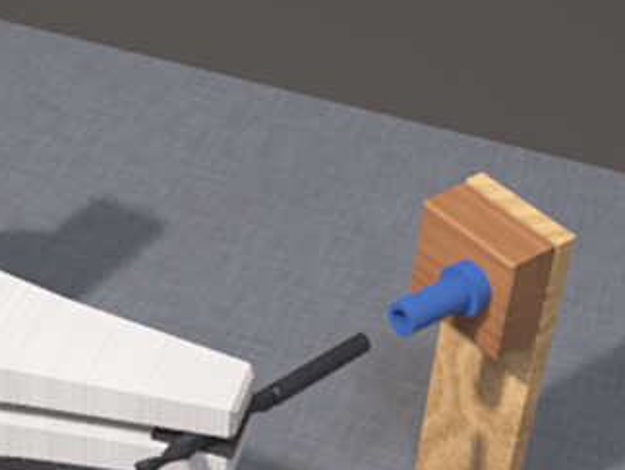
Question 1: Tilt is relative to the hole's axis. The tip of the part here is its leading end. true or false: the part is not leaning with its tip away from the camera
false
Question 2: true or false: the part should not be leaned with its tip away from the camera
true
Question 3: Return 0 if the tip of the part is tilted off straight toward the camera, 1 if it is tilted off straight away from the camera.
1
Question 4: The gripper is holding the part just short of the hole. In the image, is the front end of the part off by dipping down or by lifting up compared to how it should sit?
up
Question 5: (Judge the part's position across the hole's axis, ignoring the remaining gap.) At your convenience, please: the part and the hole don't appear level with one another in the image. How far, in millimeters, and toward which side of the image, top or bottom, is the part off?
Toward the bottom, 0.8 mm
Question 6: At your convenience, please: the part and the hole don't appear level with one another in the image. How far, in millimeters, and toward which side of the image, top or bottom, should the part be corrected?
Toward the top, 0.8 mm
